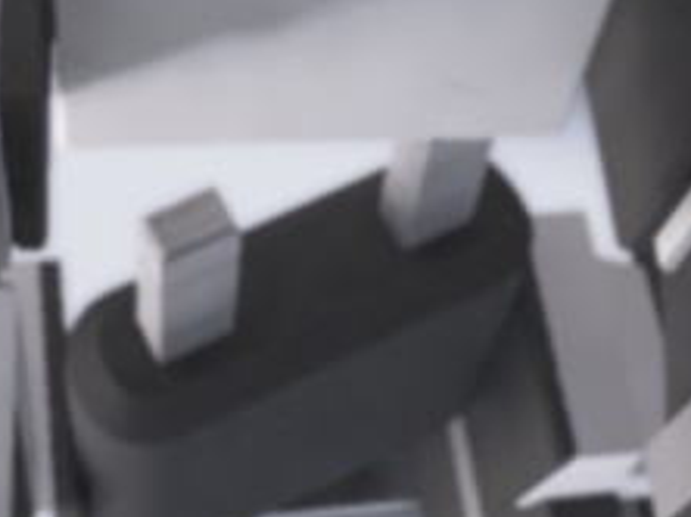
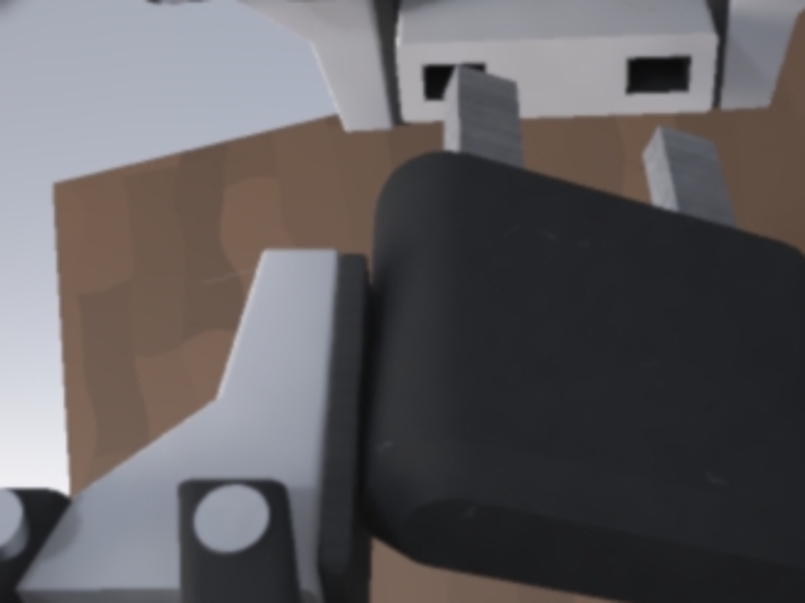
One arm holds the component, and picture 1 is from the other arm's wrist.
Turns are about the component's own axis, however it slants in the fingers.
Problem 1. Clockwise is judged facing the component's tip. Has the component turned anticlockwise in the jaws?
yes
